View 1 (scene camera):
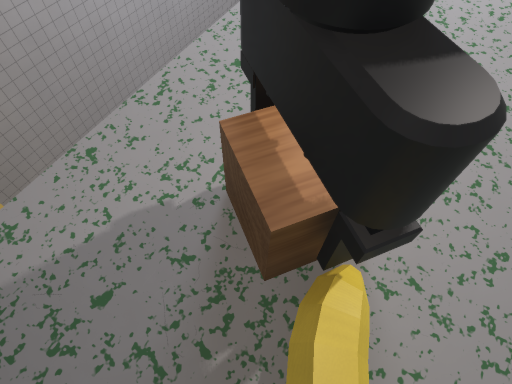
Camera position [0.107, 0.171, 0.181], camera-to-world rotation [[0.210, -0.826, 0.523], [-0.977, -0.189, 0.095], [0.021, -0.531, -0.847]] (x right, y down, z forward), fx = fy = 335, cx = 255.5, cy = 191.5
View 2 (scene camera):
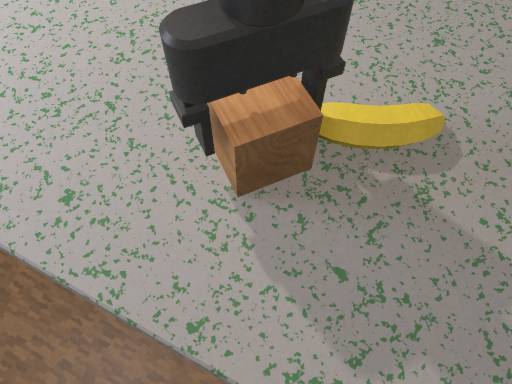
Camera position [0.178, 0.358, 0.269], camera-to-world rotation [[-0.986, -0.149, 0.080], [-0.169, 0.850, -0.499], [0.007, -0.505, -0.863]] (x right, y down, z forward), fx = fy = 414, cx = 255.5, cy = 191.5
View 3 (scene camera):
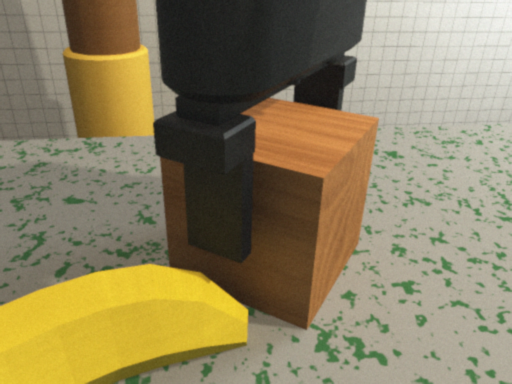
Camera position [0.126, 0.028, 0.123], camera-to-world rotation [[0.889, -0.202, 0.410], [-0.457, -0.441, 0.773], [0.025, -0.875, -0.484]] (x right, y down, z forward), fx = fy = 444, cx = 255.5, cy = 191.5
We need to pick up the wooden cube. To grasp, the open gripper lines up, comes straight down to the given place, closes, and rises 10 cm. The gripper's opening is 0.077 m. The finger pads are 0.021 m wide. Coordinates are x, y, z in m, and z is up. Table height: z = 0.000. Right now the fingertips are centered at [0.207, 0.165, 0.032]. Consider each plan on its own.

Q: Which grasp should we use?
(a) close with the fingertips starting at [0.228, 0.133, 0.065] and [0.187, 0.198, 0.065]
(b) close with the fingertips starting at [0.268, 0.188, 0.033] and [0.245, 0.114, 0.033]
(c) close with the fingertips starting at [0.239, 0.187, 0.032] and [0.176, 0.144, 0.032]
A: (c)

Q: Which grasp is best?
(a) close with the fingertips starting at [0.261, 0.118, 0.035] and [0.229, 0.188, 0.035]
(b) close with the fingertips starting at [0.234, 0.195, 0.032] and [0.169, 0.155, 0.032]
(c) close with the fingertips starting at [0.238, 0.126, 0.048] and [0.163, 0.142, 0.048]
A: (b)

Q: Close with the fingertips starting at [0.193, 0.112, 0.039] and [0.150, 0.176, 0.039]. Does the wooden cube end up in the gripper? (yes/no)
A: no

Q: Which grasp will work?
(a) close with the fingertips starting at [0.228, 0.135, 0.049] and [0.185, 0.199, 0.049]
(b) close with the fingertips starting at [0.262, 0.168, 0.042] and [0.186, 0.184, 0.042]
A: (a)
